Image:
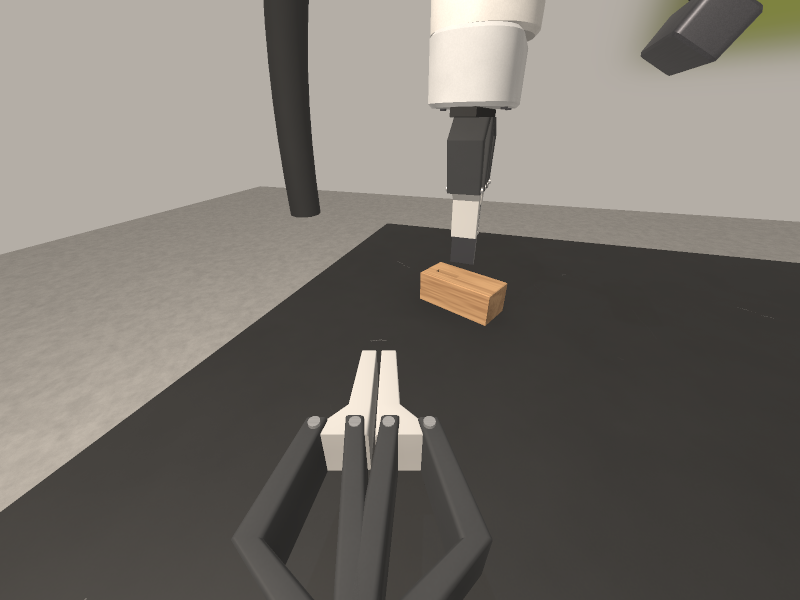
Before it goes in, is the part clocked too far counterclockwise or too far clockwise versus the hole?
counterclockwise

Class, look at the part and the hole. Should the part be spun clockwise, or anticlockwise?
clockwise

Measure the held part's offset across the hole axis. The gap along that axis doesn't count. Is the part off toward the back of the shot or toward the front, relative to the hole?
Toward the back

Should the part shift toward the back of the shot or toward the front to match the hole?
Toward the front

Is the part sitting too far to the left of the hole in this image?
No
